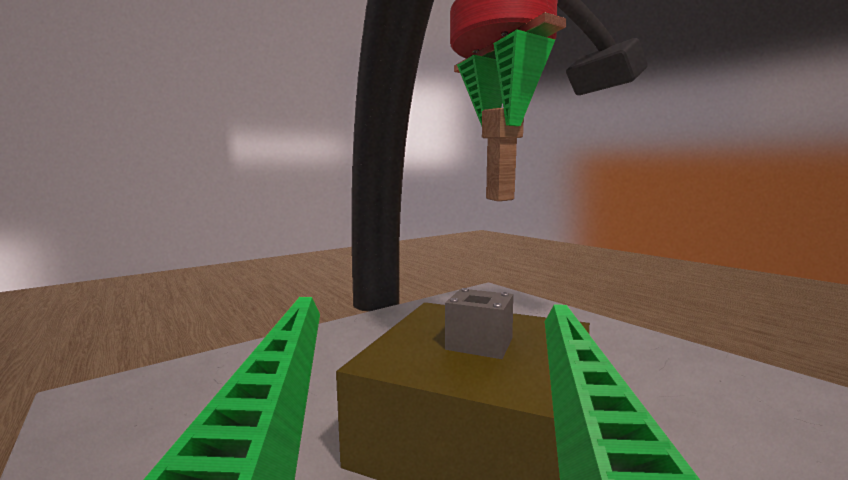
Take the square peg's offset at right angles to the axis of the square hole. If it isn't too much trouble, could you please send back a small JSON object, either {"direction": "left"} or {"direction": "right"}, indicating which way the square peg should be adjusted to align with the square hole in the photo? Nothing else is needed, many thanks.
{"direction": "left"}
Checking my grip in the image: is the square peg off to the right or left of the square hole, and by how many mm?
Right, 15.8 mm
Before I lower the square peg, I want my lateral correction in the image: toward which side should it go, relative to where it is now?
The left.
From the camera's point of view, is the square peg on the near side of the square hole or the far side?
The far side.
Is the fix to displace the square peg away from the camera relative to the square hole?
No
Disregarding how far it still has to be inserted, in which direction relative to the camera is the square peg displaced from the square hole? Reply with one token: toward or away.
away
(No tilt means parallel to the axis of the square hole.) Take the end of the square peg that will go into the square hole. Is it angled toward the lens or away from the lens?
Away from the lens
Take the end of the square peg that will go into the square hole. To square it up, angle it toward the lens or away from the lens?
Toward the lens
